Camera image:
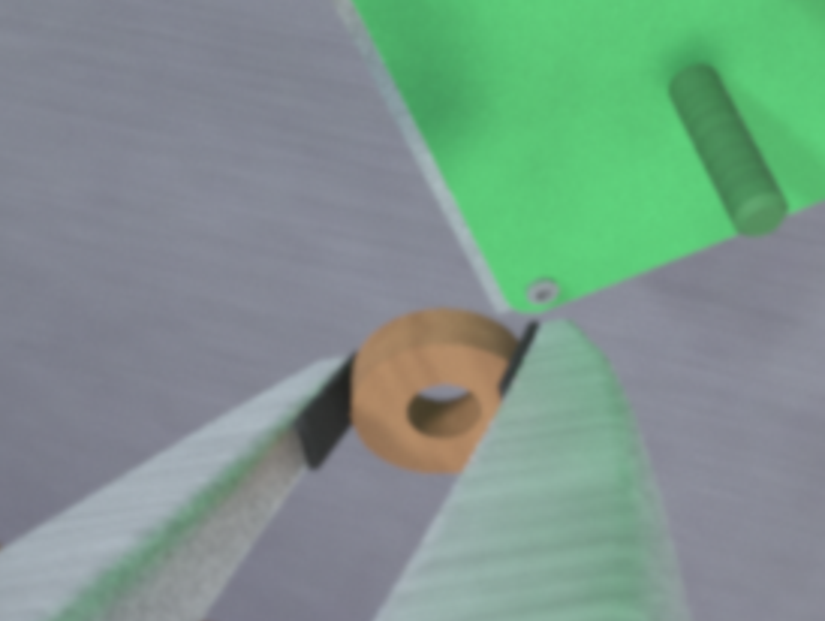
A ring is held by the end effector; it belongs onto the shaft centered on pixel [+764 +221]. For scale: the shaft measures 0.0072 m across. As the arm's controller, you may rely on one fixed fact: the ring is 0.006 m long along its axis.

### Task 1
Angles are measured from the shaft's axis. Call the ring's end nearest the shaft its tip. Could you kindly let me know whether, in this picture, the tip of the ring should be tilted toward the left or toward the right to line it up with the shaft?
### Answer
The tip should be tilted toward the left.
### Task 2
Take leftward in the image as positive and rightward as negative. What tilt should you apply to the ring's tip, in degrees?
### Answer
7°
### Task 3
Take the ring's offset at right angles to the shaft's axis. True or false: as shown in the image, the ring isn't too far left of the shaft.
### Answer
False
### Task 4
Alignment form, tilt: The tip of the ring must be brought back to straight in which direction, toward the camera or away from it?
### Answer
The tip must be brought back 13° toward the camera.
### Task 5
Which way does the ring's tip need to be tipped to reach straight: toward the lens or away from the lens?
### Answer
Toward the lens, by 13°.
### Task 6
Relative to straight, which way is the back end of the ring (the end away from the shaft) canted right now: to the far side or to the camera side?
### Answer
Camera side
